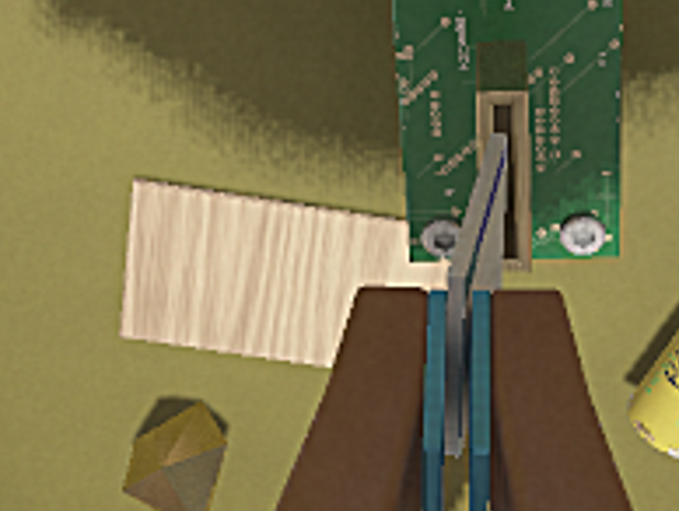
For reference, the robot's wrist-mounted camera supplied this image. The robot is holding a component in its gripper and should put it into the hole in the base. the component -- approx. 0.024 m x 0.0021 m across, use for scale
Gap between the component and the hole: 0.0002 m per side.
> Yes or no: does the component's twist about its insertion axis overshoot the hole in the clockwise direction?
Yes

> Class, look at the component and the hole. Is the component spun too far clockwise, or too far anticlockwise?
clockwise

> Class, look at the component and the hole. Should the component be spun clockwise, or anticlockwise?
anticlockwise

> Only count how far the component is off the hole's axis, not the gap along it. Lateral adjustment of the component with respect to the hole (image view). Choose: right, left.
Right

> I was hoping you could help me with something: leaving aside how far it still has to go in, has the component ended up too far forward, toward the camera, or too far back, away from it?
forward

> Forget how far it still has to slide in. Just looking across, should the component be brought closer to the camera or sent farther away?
farther away

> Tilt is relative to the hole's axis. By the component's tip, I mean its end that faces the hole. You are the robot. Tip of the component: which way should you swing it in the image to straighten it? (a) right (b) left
b

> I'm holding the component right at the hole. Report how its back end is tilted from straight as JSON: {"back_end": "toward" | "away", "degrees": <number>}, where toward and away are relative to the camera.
{"back_end": "toward", "degrees": 4}

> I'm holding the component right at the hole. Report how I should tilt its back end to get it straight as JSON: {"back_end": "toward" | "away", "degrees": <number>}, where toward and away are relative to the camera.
{"back_end": "away", "degrees": 4}

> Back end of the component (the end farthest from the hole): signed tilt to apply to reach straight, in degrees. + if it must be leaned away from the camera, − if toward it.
4°
